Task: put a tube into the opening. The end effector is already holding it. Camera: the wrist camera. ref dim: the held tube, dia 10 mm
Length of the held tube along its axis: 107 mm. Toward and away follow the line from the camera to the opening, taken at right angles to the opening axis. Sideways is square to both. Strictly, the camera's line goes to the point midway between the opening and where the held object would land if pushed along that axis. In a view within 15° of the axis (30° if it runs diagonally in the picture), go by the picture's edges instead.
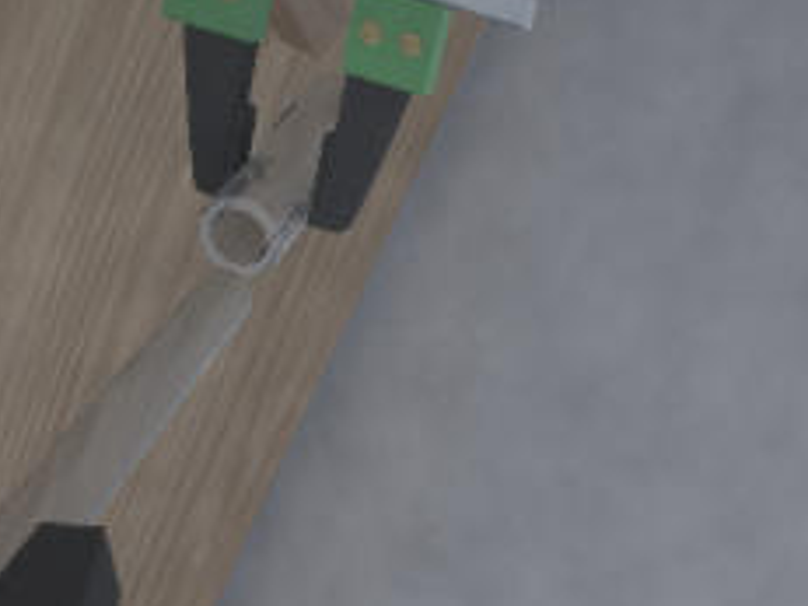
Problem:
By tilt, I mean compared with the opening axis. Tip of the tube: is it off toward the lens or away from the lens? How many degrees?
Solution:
Away from the lens, 4°
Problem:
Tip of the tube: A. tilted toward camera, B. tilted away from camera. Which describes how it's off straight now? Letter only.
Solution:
B
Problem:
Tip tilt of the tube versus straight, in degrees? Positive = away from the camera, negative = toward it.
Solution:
+4°
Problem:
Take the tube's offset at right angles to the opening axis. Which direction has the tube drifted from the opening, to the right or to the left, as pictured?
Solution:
It has drifted to the right.
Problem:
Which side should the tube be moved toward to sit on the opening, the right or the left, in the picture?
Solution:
left
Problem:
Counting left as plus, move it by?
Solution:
4.5 mm
